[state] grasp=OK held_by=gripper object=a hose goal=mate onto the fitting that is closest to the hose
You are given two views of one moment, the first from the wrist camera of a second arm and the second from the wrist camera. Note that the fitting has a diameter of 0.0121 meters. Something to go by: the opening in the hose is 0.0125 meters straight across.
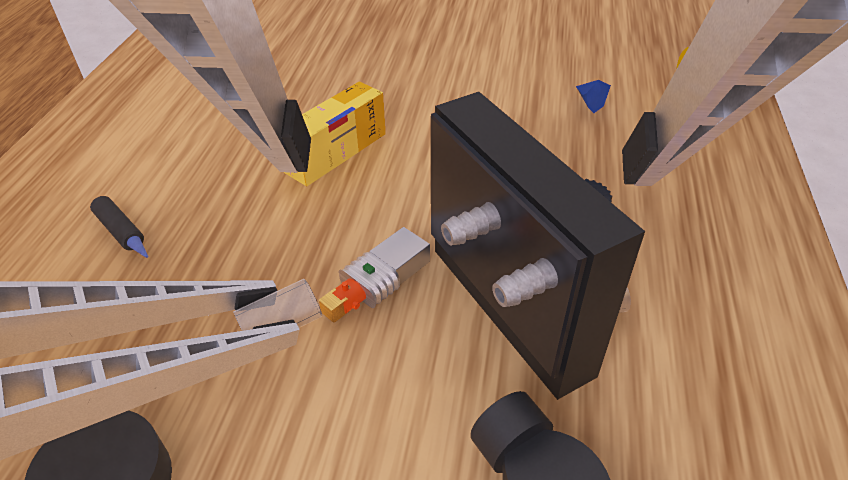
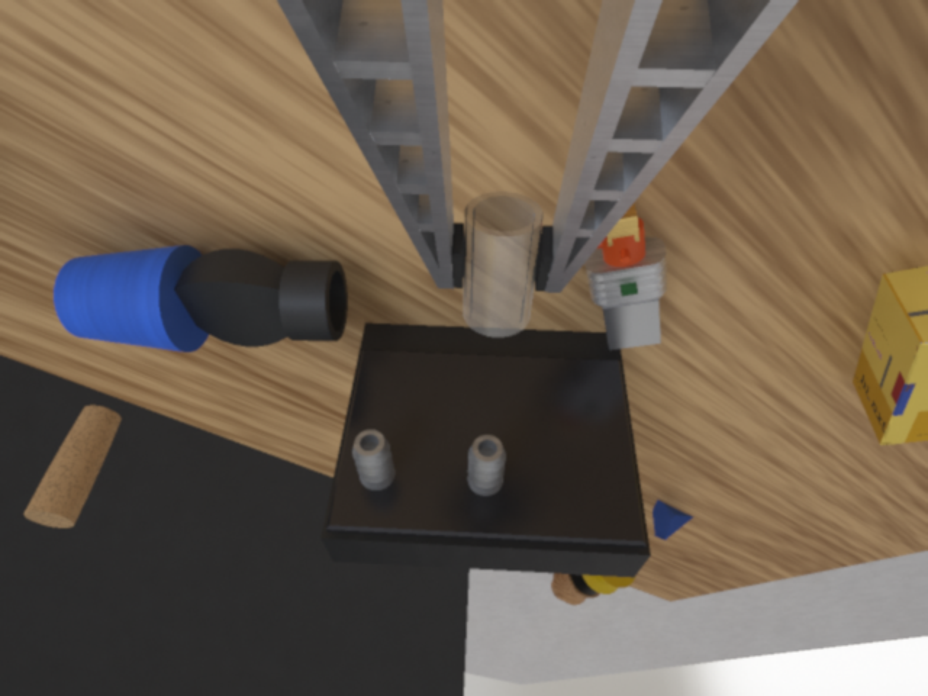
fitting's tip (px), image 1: (447,234)
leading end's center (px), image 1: (313,297)
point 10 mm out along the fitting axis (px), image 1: (425,243)
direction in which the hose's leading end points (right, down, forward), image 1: [0.86, -0.42, 0.28]
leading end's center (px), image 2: (496,314)
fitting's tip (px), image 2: (487,448)
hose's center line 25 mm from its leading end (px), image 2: (502,225)
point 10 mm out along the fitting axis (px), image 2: (488,432)
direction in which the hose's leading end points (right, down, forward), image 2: [-0.01, 0.68, 0.73]
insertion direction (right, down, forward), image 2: [0.00, 0.62, 0.79]
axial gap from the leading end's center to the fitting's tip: 58.8 mm
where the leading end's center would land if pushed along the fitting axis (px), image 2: (488,437)
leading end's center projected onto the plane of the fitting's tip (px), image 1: (446,241)
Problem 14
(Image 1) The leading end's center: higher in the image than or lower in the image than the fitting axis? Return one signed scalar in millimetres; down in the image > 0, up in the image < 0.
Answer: 2.5
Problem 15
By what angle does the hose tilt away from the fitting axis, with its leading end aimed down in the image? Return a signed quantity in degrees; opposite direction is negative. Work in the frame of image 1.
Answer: -3.0
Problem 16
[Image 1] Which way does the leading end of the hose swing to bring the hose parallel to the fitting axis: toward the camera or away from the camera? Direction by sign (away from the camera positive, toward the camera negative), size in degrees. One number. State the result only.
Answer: 4.0
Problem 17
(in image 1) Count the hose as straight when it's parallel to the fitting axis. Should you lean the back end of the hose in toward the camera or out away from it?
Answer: toward
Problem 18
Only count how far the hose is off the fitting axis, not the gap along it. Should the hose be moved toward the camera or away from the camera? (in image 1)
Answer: toward the camera
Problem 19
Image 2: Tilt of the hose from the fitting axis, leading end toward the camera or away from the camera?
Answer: toward
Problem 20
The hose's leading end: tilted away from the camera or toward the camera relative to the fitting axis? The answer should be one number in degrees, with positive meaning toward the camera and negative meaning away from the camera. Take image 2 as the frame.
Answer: 5.0
